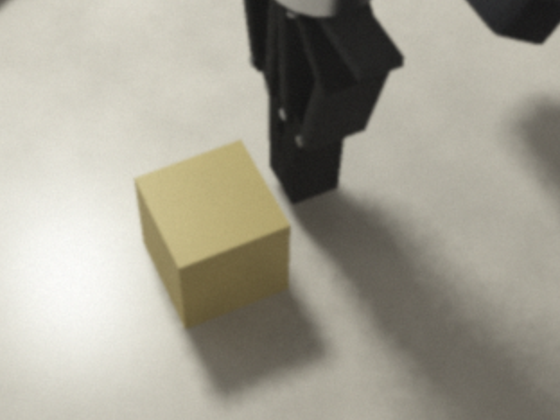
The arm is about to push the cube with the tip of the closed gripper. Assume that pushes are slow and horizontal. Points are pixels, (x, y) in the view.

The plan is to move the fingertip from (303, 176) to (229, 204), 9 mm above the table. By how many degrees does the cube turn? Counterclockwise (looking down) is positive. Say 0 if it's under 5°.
12
